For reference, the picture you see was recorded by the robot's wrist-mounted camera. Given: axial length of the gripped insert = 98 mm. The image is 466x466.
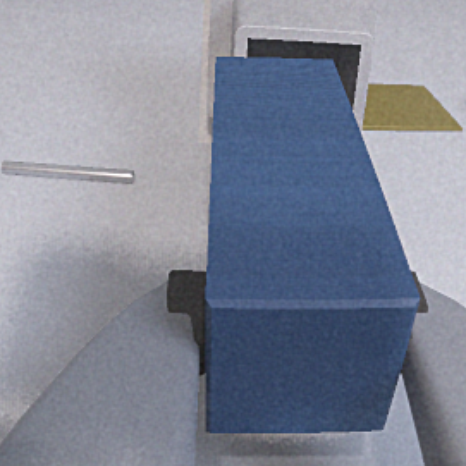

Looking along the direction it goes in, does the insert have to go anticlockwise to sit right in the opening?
No

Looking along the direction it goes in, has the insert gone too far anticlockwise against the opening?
Yes

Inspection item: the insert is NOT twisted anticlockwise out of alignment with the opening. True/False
False

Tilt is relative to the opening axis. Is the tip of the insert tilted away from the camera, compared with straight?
No

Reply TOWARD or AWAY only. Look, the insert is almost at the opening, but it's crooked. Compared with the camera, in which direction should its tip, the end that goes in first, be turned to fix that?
AWAY

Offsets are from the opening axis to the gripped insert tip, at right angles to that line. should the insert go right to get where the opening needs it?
yes

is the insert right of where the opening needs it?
no
